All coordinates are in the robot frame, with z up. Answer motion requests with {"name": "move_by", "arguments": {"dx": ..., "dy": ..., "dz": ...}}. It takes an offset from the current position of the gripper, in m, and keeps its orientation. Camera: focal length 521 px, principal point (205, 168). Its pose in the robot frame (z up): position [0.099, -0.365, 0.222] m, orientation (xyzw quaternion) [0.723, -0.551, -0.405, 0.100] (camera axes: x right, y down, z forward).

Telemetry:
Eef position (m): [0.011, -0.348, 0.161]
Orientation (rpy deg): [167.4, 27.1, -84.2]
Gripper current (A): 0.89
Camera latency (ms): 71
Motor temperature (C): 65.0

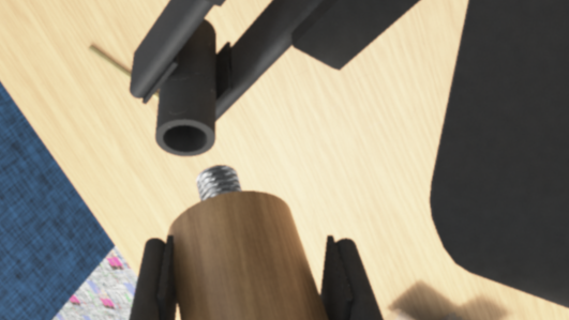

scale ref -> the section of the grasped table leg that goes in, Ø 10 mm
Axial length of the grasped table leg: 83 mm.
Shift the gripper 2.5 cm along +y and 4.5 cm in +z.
{"name": "move_by", "arguments": {"dx": 0.000, "dy": 0.025, "dz": 0.045}}
